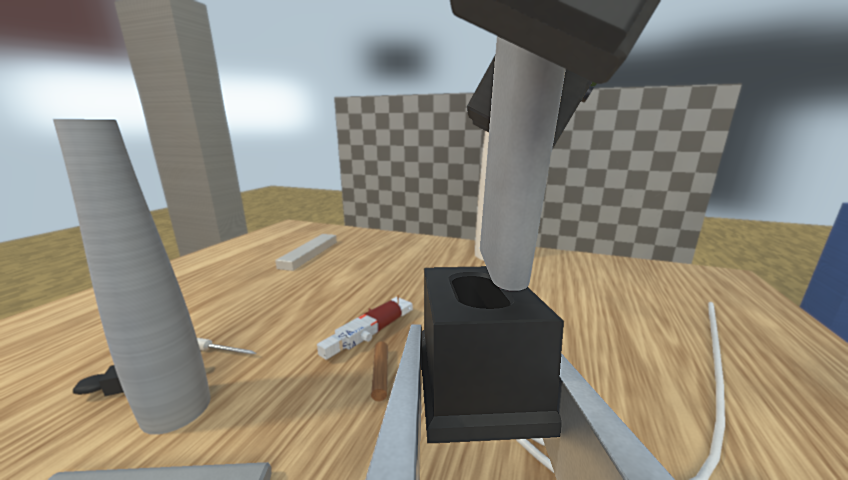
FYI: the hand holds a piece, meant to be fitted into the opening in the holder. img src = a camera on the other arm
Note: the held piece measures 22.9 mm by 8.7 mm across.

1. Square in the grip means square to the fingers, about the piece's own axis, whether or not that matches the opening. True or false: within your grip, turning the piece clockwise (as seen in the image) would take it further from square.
False

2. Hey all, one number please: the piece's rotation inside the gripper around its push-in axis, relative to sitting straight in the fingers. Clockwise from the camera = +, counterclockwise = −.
-14°

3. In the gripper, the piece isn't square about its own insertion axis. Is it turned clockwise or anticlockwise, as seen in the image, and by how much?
anticlockwise, 14°

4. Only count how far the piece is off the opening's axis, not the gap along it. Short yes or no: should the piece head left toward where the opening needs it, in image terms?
Yes

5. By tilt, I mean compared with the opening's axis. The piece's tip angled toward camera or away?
away

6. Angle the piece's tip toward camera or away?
toward

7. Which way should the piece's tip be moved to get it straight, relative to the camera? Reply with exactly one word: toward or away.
toward

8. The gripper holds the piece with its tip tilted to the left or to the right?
The tip is tilted to the left.
